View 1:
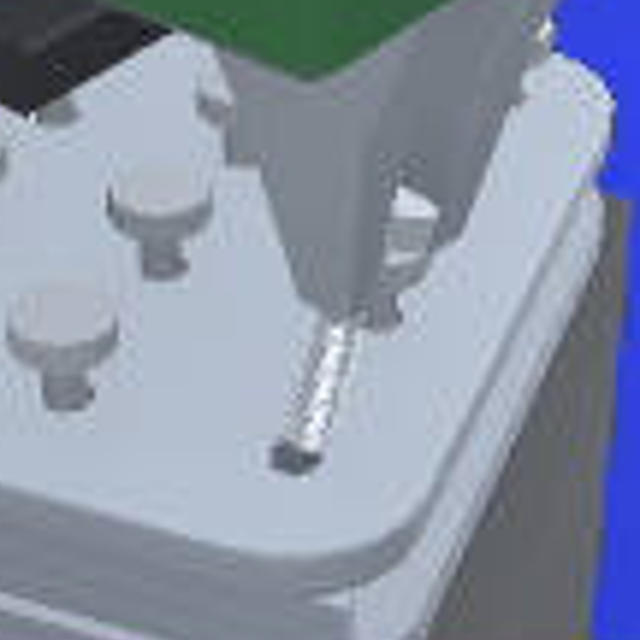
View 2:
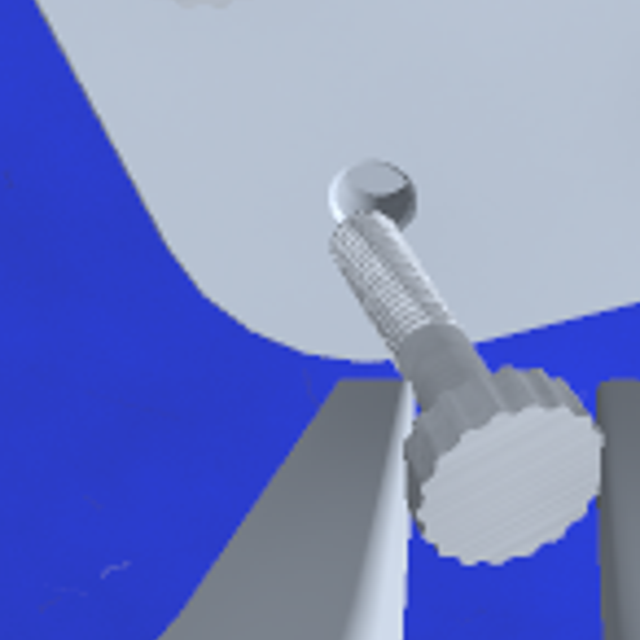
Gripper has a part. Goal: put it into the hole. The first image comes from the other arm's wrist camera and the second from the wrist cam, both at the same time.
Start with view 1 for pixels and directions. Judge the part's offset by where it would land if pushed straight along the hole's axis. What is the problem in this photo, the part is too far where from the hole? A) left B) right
B

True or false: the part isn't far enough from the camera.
True

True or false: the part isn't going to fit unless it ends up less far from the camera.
False

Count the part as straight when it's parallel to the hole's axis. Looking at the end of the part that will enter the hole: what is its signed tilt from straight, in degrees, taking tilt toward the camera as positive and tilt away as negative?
18°

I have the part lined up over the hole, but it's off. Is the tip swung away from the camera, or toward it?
Toward the camera.

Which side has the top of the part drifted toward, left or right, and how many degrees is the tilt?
Right, 15°

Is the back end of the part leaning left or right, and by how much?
Right, 15°

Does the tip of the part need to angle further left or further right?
Further right
